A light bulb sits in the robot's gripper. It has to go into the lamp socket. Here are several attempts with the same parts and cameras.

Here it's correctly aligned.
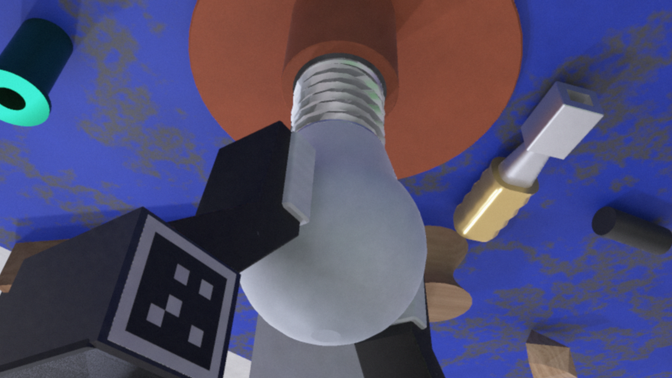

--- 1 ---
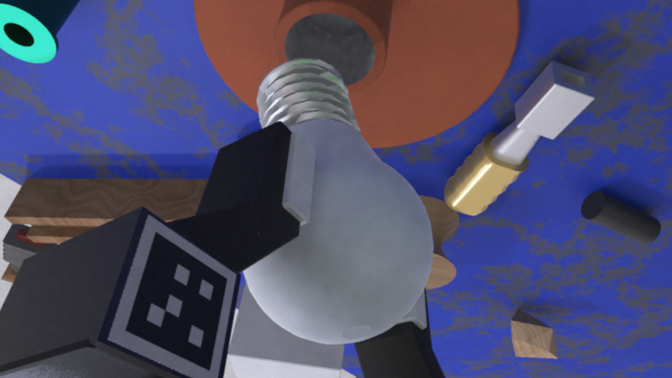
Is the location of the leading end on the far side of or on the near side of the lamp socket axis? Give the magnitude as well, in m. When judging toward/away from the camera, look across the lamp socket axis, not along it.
Far side, 0.004 m

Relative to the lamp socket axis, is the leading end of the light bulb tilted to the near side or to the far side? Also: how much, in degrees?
Far side, 7°

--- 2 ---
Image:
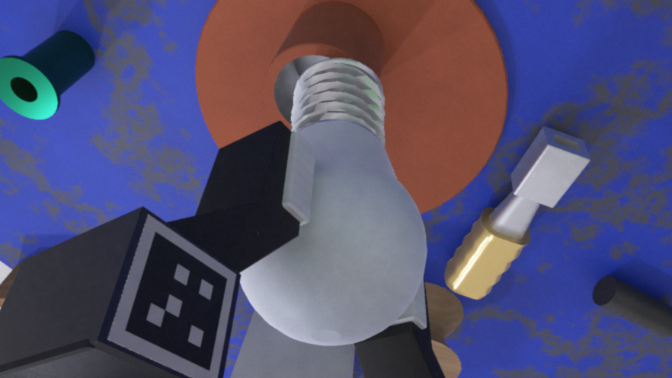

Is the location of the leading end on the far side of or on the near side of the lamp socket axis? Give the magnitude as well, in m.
Near side, 0.007 m

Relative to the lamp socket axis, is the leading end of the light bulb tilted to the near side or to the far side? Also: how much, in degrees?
Near side, 9°

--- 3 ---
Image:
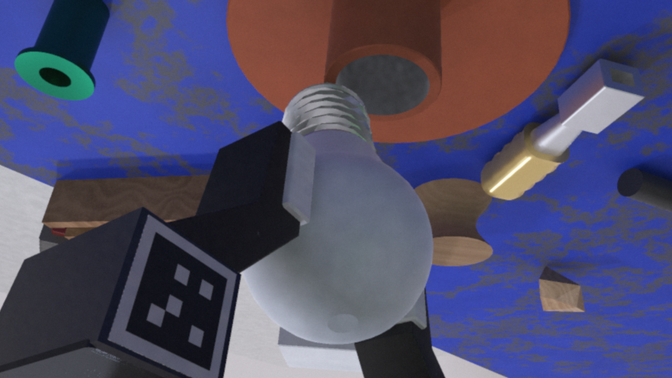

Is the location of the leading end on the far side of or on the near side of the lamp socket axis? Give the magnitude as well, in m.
Far side, 0.009 m

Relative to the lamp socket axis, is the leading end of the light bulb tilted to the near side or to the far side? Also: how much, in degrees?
Far side, 23°

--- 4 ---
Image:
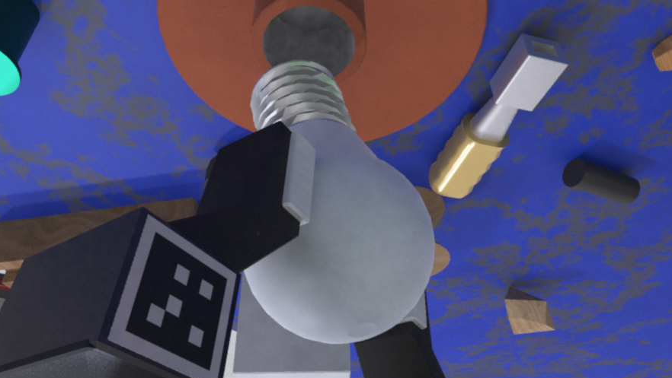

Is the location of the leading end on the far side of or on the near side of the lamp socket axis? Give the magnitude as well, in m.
Far side, 0.006 m

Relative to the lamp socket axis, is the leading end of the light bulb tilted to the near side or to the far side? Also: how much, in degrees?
Far side, 4°

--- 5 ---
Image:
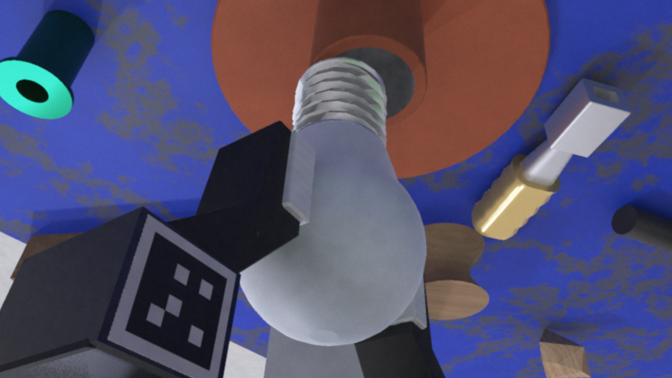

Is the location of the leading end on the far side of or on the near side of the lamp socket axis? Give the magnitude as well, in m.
Far side, 0.002 m

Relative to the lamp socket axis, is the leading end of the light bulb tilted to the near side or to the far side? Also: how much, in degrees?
0°

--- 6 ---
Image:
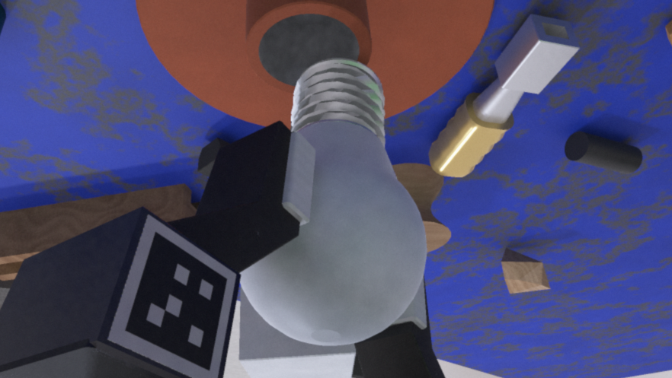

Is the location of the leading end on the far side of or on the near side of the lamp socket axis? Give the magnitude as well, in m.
Far side, 0.013 m

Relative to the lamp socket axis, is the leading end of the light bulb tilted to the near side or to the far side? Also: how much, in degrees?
Far side, 9°

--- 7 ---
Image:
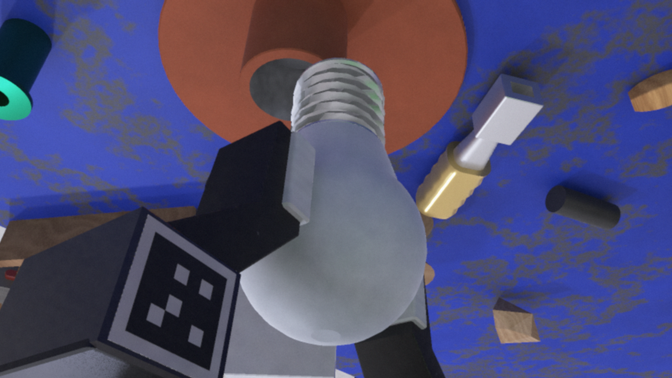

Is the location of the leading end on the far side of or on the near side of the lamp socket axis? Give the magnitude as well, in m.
Near side, 0.013 m

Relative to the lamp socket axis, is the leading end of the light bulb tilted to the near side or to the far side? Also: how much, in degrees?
Far side, 4°
